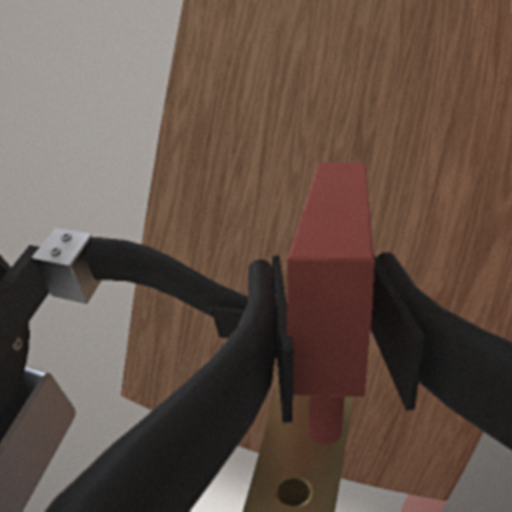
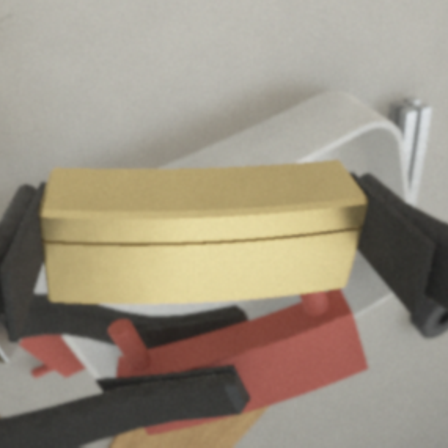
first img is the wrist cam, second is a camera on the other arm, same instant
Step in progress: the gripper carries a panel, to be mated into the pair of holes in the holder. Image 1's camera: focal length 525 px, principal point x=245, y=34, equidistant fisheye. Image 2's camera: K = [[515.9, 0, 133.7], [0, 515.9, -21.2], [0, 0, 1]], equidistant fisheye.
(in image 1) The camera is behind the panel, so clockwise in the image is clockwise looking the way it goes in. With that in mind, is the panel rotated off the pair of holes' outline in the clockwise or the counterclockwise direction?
It's rotated off in the counterclockwise direction.
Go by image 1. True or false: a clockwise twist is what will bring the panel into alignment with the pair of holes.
True
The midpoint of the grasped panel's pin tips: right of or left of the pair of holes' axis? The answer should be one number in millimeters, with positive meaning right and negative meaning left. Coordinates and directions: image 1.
2.1
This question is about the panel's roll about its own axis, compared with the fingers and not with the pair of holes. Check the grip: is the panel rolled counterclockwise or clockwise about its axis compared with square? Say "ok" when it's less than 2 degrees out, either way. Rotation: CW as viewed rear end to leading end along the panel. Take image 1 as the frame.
clockwise
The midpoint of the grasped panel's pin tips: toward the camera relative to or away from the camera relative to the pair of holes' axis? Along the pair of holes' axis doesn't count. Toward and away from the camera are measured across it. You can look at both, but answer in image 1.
away
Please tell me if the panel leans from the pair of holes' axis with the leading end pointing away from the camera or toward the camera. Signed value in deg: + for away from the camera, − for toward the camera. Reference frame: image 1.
-22
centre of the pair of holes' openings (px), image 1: x=312, y=401
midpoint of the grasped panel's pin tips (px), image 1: x=332, y=367
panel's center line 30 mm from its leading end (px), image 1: x=337, y=243
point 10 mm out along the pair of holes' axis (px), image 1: x=318, y=381
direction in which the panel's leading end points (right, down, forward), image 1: [0.02, 1.00, -0.02]
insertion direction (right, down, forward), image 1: [-0.03, 0.92, 0.38]
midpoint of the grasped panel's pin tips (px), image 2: x=209, y=300
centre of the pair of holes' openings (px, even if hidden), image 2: x=198, y=274
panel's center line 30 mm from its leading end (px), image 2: x=245, y=375
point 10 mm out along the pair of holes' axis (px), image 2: x=196, y=304
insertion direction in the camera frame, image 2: [0.00, -0.98, -0.17]
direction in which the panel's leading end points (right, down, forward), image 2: [-0.38, -0.93, -0.02]
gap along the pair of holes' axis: 11.2 mm
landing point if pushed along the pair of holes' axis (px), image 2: x=213, y=267
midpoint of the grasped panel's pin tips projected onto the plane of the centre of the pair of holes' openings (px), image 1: x=325, y=391
